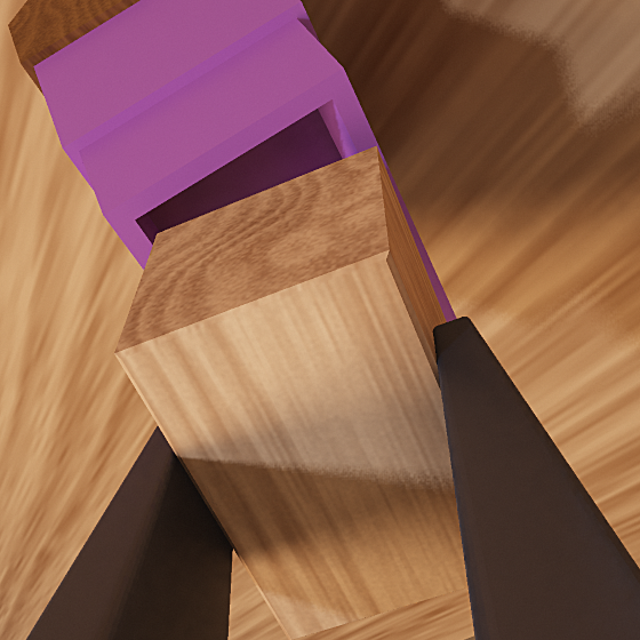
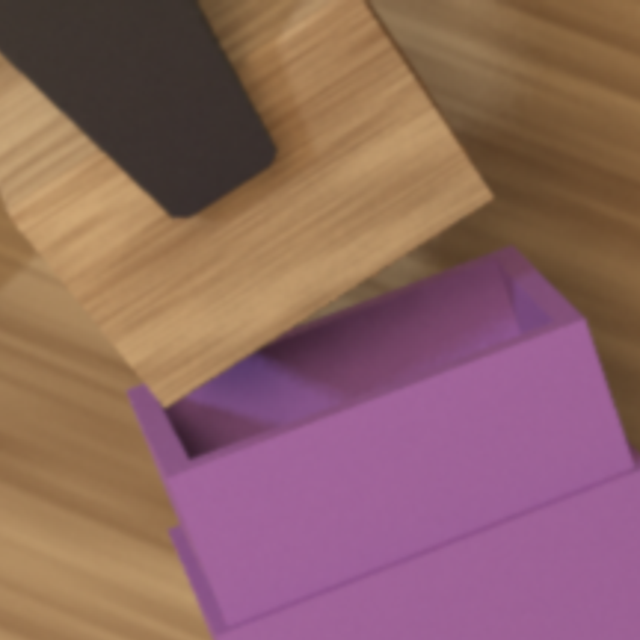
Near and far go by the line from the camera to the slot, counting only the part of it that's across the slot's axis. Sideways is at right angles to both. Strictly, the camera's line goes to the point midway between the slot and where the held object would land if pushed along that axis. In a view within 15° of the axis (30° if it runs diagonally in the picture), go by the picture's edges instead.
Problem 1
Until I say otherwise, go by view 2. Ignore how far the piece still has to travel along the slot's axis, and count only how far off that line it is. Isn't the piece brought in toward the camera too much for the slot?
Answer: Yes

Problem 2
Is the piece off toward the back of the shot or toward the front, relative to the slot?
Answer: Toward the front

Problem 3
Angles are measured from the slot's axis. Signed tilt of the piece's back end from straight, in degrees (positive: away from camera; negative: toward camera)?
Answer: -16.3°

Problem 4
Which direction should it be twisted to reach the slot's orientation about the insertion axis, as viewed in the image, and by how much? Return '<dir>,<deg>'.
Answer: counterclockwise,3.2

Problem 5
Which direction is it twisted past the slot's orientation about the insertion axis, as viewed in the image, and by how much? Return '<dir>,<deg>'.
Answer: clockwise,3.2

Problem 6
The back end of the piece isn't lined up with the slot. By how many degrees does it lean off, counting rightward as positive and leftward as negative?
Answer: -13.6°

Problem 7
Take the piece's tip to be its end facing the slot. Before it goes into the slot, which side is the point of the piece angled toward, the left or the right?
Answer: It's angled toward the right.

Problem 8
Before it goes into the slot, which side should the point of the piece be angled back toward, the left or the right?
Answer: It should be angled back toward the left.

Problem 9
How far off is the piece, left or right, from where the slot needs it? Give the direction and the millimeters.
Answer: 0.9 mm left

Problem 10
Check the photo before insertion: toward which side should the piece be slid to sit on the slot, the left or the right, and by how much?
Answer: The right, 0.9 mm

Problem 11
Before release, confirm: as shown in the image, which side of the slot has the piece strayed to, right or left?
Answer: Left
